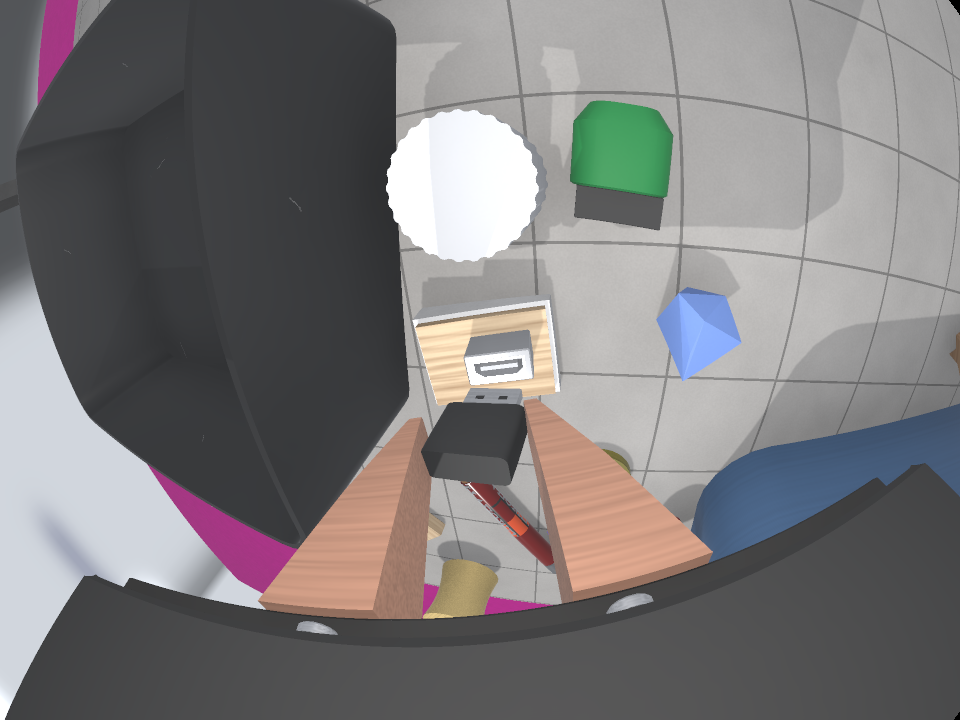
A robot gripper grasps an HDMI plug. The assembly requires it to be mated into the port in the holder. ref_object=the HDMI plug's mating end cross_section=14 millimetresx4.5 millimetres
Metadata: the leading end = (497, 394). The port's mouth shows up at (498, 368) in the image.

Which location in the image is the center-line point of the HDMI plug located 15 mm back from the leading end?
(480, 432)

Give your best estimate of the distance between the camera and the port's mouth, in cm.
11.0 cm

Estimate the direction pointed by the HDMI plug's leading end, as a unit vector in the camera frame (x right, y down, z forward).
[0.31, -0.52, 0.79]

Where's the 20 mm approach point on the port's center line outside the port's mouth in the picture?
(492, 406)

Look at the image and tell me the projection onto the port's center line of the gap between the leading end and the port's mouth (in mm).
13.4

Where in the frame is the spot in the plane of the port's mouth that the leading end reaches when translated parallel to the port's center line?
(500, 370)

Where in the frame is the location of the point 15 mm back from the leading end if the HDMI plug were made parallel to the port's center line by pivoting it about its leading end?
(491, 429)

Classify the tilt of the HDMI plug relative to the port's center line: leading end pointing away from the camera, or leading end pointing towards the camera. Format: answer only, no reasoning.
towards

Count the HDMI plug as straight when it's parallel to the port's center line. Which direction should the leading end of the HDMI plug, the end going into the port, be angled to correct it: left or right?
left

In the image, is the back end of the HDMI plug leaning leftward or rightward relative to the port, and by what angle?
Leftward, 10°
